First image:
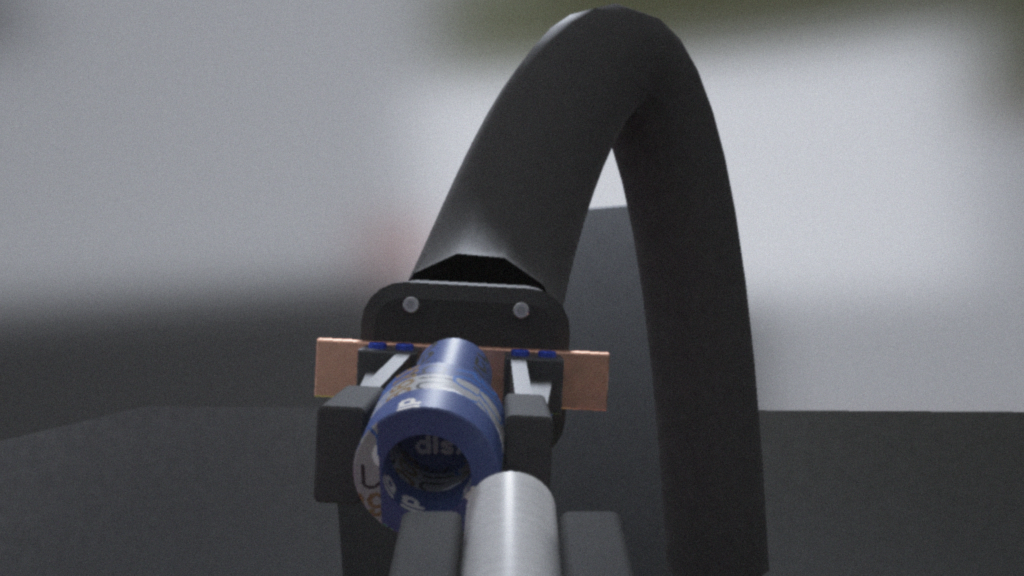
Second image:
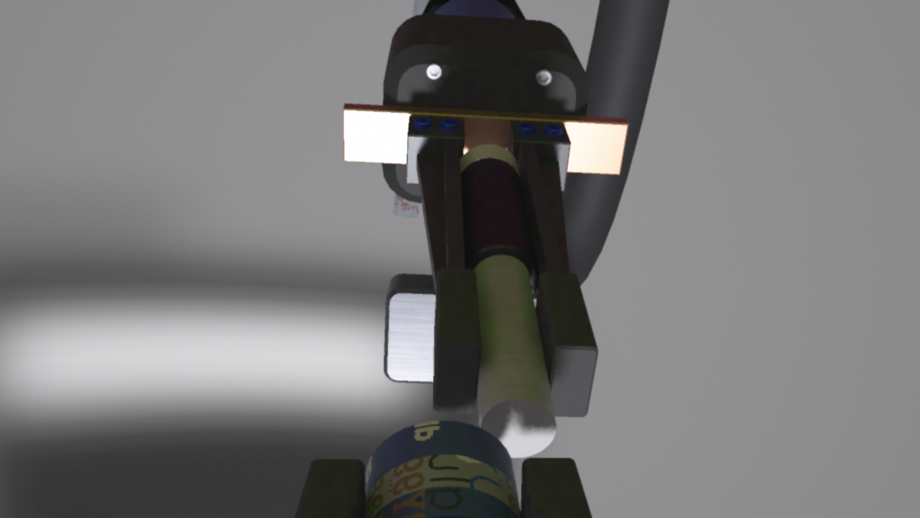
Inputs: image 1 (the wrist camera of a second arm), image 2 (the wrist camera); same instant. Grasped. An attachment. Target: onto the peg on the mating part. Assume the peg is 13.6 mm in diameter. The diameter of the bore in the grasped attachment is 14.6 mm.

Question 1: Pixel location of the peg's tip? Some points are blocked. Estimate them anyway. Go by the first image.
[511, 512]

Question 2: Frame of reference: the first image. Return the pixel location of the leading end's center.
[426, 475]

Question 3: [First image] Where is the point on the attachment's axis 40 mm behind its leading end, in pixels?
[452, 380]

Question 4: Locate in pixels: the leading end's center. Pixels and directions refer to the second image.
[440, 474]

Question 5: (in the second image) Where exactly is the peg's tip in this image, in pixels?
[518, 429]

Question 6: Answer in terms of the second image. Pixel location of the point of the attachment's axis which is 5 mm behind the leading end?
[441, 498]

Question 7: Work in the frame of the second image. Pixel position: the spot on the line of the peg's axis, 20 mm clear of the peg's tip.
[528, 515]

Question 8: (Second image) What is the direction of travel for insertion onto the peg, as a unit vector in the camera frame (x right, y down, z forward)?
[-0.02, -0.50, 0.87]

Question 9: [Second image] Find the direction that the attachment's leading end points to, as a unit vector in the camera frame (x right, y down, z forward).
[-0.06, -0.52, 0.85]

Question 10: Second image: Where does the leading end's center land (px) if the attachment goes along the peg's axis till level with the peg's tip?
[440, 427]

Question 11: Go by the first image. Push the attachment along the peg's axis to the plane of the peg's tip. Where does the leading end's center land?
[419, 510]

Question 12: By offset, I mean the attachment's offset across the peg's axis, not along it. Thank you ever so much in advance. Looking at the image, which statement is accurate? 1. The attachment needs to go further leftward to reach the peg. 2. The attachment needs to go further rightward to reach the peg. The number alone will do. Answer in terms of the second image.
2

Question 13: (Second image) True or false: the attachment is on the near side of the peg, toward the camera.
True

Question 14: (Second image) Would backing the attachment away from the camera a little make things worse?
No

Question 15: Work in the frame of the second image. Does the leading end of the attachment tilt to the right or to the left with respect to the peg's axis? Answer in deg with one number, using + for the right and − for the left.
-2

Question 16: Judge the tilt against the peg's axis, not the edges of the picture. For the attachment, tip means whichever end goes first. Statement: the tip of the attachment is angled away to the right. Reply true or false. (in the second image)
false

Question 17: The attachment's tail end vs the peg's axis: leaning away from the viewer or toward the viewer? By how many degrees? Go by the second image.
away, 2 degrees
